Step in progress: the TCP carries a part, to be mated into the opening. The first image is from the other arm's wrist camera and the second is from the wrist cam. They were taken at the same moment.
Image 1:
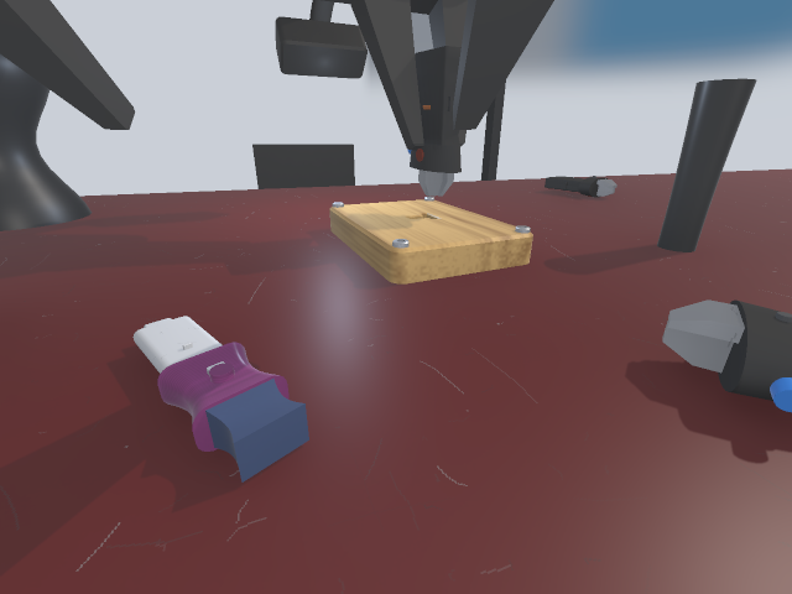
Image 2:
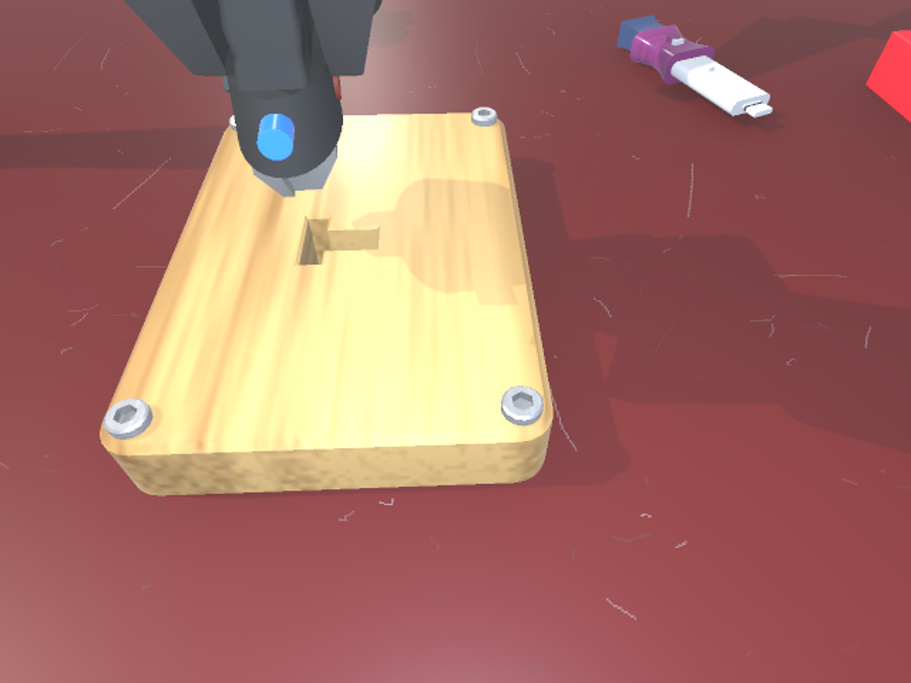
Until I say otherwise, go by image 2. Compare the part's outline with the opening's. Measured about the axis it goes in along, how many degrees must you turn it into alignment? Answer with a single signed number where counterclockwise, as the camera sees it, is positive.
-6 degrees

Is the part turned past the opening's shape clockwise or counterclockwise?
counterclockwise
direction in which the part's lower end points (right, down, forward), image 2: [-0.02, 0.69, 0.73]

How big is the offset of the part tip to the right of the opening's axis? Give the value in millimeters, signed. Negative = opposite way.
-5.0

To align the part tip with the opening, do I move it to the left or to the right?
right
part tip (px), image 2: (304, 185)
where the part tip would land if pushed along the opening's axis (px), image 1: (432, 216)
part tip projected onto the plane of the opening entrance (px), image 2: (314, 231)
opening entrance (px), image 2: (339, 238)
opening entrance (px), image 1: (421, 216)

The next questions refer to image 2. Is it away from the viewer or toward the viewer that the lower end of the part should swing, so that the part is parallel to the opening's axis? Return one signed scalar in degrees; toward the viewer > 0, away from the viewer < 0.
-1

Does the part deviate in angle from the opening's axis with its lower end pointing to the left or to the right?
left

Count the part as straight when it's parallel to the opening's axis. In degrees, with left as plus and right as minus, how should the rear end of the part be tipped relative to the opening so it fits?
+2°
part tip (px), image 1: (433, 195)
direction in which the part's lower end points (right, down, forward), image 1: [0.00, 0.91, 0.42]
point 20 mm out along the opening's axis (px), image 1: (422, 179)
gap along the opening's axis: 11.6 mm
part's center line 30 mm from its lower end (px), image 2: (274, 29)
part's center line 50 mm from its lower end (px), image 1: (436, 90)

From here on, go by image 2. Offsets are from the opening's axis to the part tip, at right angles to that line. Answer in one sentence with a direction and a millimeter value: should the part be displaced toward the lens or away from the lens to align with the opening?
It should be displaced 3.8 mm toward the lens.

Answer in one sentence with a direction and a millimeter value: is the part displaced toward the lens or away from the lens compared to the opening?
It is displaced 3.8 mm away from the lens.
